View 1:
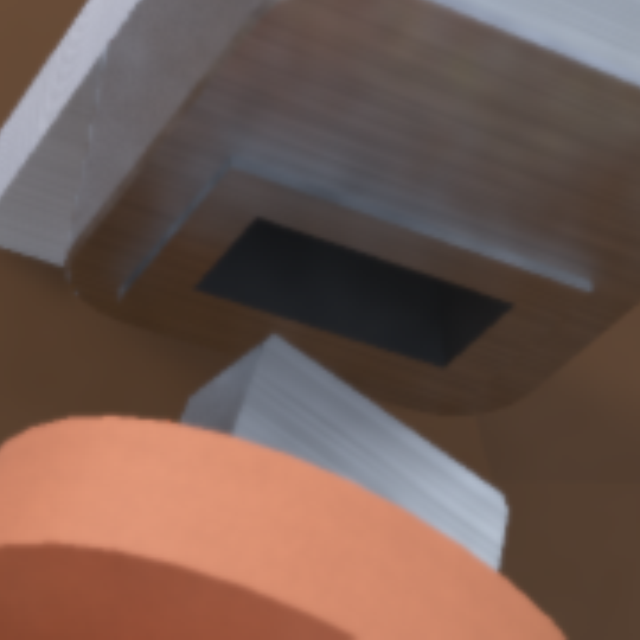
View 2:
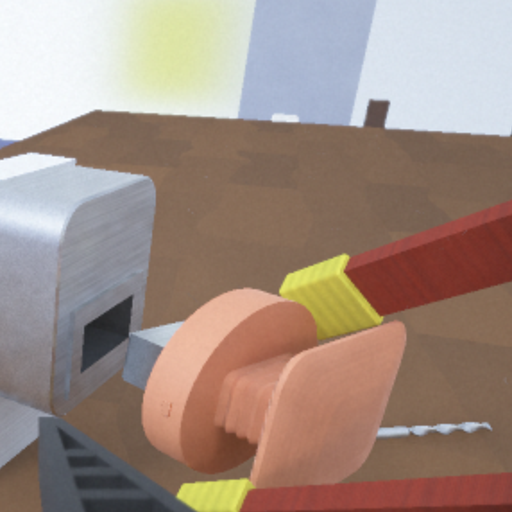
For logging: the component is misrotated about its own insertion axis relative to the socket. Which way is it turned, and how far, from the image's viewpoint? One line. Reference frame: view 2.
clockwise 6 degrees
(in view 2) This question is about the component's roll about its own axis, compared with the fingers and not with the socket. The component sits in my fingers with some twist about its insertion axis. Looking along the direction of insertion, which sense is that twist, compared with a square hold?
Clockwise
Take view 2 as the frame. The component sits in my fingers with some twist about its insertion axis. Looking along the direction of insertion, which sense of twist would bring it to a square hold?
Counterclockwise
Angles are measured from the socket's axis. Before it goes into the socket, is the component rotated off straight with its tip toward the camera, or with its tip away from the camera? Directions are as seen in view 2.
It's rotated with its tip away from the camera.
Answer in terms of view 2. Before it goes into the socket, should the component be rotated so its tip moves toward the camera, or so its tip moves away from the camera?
It should be rotated so its tip moves toward the camera.
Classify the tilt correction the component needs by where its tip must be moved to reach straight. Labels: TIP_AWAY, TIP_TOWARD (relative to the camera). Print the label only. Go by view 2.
TIP_TOWARD
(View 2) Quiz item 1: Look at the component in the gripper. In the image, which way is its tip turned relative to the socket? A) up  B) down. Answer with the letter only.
A
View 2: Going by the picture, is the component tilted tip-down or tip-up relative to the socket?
tip-up
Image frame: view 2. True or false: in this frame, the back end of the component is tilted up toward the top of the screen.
False
